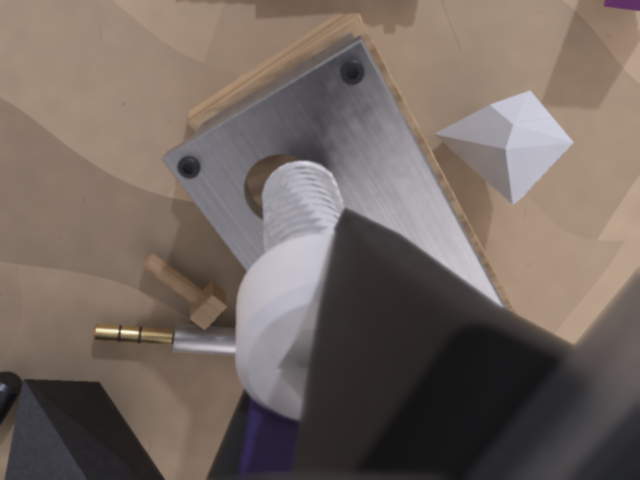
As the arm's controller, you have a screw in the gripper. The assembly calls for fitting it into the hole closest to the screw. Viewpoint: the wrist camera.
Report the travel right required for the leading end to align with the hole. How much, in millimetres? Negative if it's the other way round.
-4.7
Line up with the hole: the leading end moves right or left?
Left
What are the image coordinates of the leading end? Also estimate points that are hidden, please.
[300, 194]
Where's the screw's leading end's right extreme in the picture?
[334, 199]
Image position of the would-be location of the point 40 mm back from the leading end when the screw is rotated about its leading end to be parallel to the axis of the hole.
[285, 278]
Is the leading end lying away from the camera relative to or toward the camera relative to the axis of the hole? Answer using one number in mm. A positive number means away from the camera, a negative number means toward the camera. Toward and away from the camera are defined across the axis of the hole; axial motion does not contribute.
-4.5
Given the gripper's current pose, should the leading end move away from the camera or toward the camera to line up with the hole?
Away
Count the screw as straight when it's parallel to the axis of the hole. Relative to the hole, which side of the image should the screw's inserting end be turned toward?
Right
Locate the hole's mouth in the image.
[282, 191]
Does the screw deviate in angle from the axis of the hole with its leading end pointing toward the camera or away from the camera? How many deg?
Toward, 1°
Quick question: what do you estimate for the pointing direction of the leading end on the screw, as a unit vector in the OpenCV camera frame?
[-0.11, -0.51, 0.85]
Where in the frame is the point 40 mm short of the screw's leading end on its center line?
[316, 285]
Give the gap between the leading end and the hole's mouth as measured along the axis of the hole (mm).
9.6 mm
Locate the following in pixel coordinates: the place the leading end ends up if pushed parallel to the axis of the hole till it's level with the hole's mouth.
[302, 180]
